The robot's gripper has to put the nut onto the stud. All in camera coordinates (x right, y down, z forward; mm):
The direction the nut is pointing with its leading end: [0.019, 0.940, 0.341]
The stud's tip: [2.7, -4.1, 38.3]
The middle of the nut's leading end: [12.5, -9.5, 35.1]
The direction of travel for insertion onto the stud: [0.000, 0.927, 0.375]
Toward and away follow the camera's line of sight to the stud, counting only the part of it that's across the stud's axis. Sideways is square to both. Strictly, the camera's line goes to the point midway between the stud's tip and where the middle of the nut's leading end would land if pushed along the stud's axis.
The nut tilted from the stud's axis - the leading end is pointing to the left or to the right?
right
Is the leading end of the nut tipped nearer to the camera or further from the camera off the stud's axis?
nearer
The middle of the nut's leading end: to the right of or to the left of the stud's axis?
right
